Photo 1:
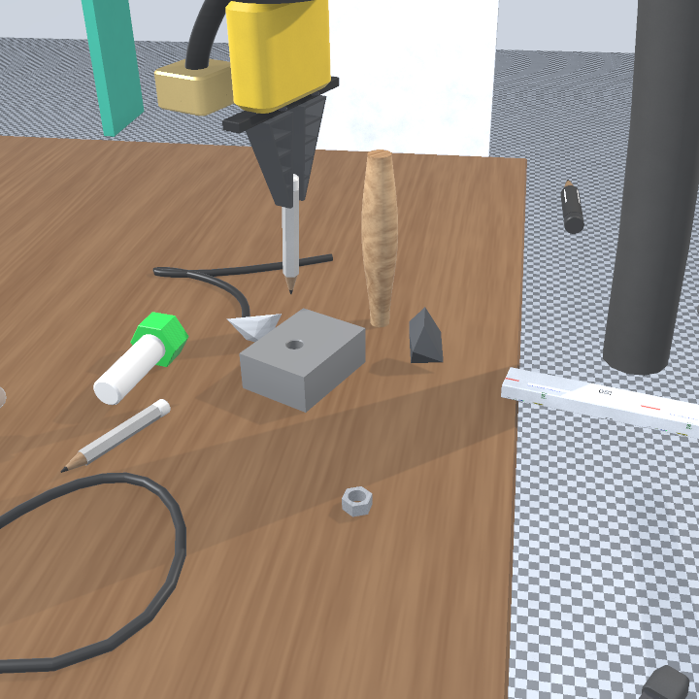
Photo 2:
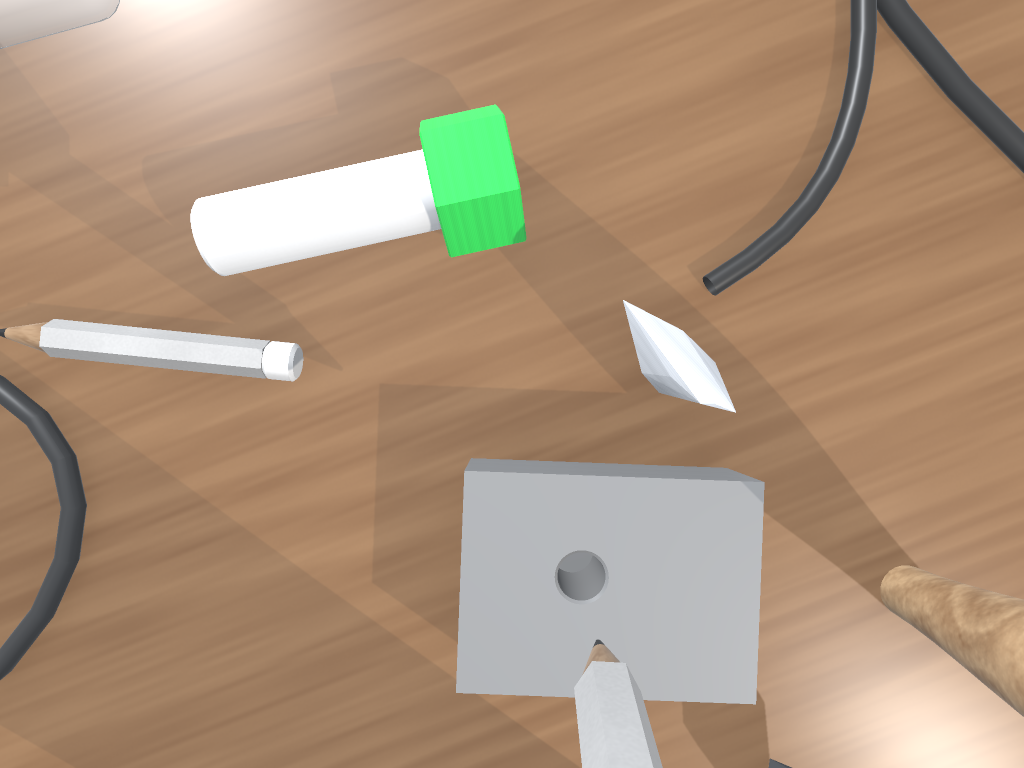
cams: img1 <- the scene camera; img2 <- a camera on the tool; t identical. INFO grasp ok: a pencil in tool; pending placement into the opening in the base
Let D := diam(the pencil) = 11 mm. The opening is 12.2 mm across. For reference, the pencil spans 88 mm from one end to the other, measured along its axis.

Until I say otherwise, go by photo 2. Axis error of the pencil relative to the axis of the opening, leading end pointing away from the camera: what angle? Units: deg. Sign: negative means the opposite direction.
-4
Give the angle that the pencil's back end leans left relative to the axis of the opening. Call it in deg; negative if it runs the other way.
+4
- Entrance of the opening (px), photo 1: (294, 344)
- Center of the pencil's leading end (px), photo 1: (291, 294)
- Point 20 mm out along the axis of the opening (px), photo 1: (293, 319)
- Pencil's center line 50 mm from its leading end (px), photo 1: (290, 229)
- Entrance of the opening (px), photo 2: (581, 577)
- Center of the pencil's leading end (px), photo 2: (598, 642)
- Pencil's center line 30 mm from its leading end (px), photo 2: (617, 740)
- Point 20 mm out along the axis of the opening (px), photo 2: (591, 603)
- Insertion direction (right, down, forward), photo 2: [0.00, 0.00, 1.00]
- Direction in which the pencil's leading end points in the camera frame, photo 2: [0.04, -0.09, 1.00]
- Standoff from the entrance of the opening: 41.2 mm
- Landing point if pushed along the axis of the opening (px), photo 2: (576, 578)
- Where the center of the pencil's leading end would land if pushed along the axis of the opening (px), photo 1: (294, 345)
